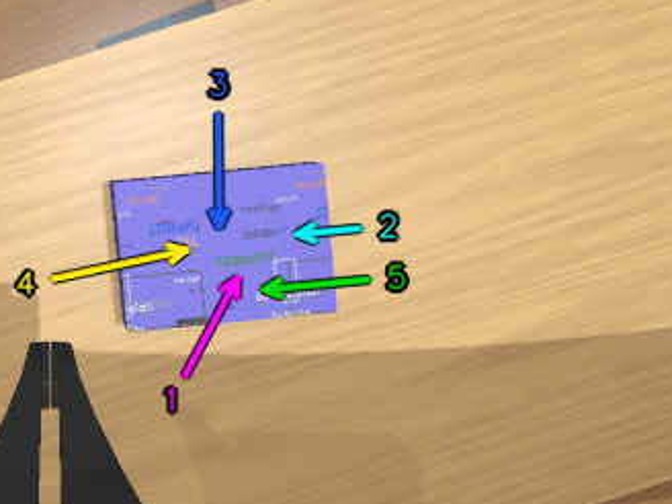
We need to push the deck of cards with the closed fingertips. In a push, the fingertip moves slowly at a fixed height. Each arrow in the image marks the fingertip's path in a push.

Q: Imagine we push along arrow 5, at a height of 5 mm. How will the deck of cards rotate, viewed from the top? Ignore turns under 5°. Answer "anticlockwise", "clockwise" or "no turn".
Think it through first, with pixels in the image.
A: The push goes from [368, 279] to [264, 289].
In the image, it goes mostly left.
The center of mass is at [220, 244].
The push's line passes below the center of mass.
Pushing left, below the center of mass, turns it clockwise.
Answer: clockwise
